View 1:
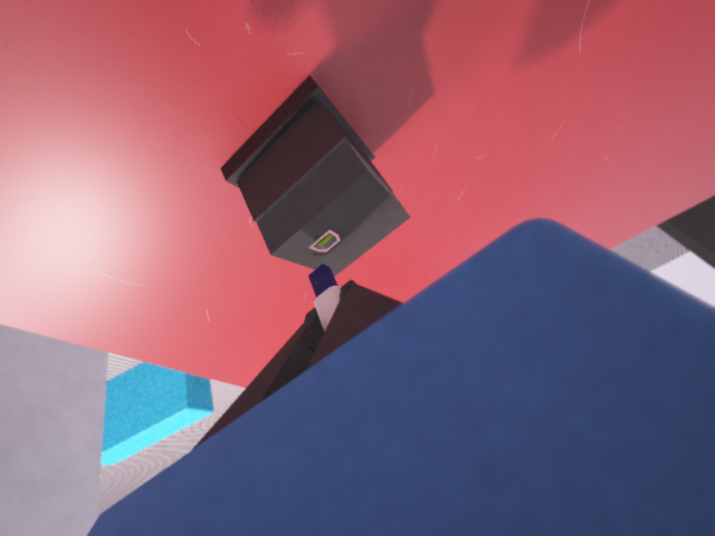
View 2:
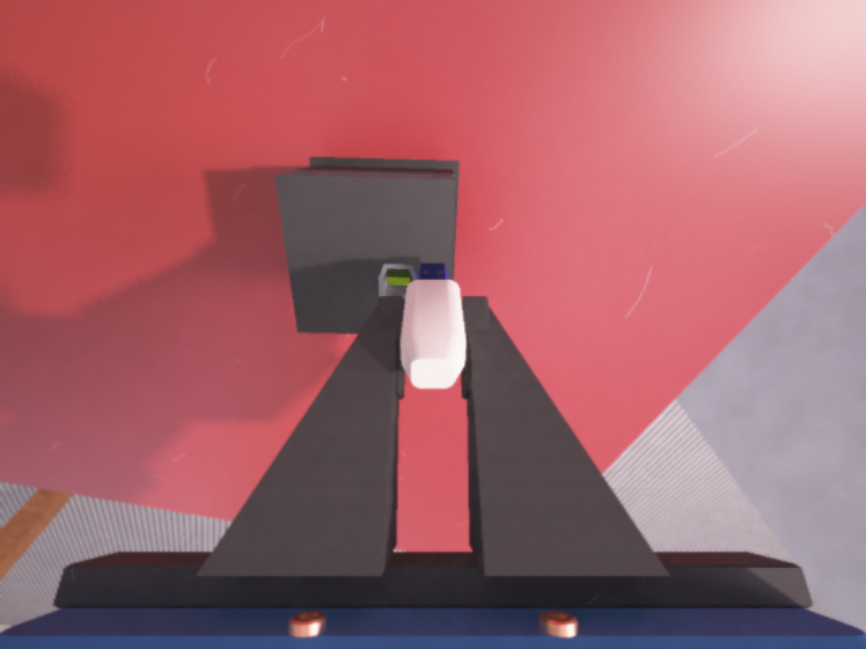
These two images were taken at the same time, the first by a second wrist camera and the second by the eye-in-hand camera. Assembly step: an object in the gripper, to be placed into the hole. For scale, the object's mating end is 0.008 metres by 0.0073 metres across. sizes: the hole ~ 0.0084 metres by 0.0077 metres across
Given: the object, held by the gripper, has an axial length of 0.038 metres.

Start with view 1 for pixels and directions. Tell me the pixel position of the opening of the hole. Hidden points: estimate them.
(326, 242)
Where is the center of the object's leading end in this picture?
(321, 271)
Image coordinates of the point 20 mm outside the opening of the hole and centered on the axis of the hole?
(349, 284)
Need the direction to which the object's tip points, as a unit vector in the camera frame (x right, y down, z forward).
[-0.37, -0.75, 0.55]
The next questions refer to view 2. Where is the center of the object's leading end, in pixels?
(433, 275)
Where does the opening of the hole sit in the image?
(398, 282)
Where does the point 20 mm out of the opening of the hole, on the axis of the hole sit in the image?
(390, 310)
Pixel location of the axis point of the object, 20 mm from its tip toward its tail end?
(433, 317)
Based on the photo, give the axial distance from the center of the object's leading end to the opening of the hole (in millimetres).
6.3
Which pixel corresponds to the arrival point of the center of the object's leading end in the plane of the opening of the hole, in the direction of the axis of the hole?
(433, 268)
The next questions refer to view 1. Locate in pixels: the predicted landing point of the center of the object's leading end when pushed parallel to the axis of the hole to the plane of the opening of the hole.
(314, 259)
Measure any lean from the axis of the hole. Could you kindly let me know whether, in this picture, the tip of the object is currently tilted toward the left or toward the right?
The tip is tilted toward the right.
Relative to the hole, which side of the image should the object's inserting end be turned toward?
Left
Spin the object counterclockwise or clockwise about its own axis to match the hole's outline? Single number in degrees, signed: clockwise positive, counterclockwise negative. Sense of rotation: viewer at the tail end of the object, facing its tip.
1
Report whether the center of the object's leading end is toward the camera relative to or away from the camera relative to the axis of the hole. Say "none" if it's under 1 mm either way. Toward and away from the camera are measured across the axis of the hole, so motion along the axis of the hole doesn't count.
Away
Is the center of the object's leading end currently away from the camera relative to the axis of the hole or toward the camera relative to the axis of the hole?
Away
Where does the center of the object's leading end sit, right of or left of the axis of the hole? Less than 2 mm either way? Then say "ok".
Left
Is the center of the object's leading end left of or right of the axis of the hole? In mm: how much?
7.2 mm left
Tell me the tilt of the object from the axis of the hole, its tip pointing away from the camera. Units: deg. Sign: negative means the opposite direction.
8
